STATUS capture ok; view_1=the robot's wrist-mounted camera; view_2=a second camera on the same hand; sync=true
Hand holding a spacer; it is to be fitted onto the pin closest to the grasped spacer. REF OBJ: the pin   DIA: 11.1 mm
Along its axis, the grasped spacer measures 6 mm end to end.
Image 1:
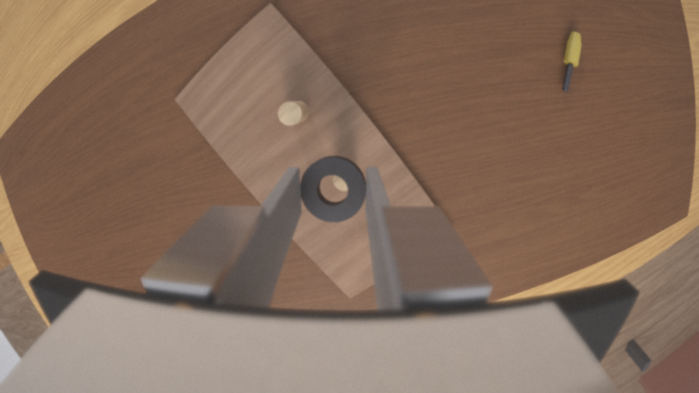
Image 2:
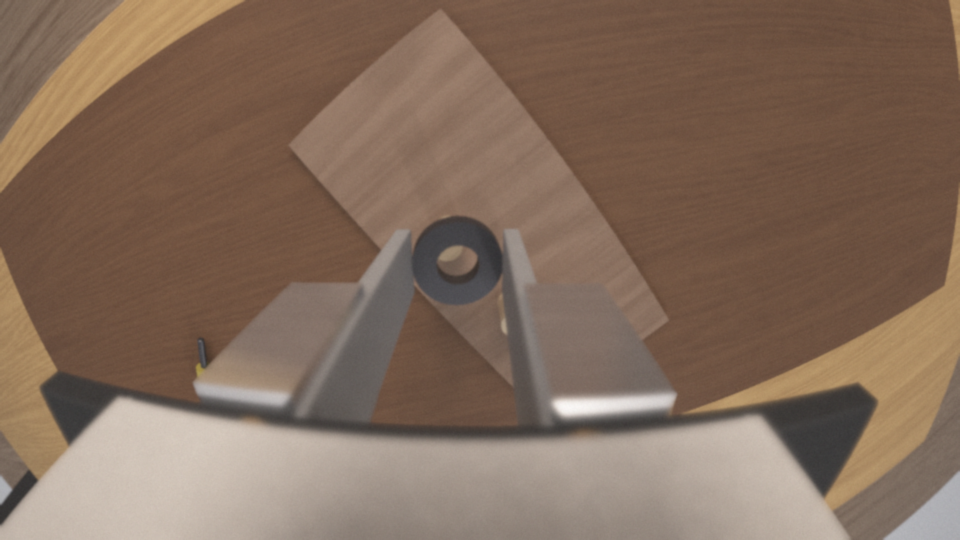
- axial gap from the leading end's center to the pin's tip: 12 mm
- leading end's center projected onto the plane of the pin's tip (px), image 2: [457, 245]
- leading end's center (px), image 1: [334, 187]
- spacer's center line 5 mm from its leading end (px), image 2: [457, 263]
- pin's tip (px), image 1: [344, 179]
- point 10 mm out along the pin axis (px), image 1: [343, 185]

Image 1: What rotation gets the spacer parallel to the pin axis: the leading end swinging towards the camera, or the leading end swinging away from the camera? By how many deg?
towards, 3°

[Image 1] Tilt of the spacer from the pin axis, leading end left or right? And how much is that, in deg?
right, 5°
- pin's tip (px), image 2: [446, 246]
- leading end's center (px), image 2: [456, 257]
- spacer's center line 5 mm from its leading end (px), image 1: [332, 189]
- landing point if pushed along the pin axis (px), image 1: [336, 180]
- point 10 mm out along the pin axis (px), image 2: [445, 256]

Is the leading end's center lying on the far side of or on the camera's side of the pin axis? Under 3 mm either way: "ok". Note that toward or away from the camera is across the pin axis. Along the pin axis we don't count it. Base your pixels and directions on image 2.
ok
